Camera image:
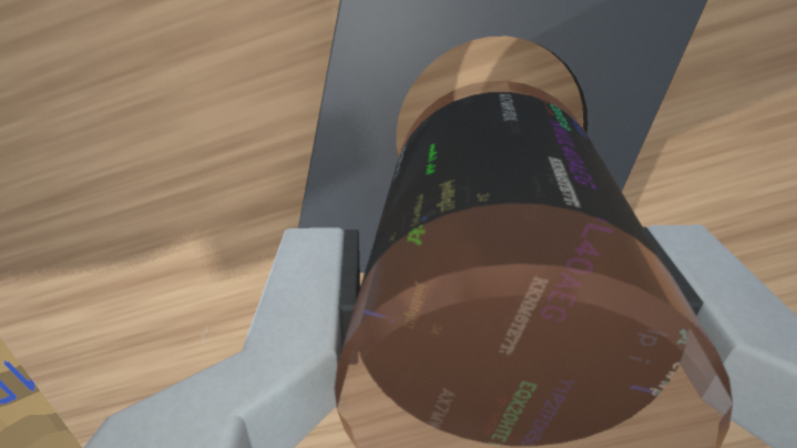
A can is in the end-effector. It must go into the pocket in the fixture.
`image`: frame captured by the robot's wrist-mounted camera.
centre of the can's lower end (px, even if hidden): [490, 169]
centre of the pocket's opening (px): [491, 136]
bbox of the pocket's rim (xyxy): [396, 36, 587, 222]
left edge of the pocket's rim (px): [396, 136]
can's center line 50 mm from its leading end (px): [507, 321]
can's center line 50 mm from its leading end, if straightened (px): [576, 292]
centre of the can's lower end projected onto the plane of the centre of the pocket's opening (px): [484, 161]
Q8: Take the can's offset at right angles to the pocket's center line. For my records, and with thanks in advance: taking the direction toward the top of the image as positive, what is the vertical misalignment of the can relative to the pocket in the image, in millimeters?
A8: -6.0 mm
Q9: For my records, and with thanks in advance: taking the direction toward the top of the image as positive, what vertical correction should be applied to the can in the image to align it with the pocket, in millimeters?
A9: +6.0 mm
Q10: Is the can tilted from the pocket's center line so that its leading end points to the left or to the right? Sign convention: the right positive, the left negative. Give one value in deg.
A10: 10
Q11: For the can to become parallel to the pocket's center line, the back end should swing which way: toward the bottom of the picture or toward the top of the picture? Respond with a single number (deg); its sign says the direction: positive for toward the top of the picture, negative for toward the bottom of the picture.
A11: 6
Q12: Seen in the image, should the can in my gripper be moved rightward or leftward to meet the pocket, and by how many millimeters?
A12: Rightward, 1.0 mm
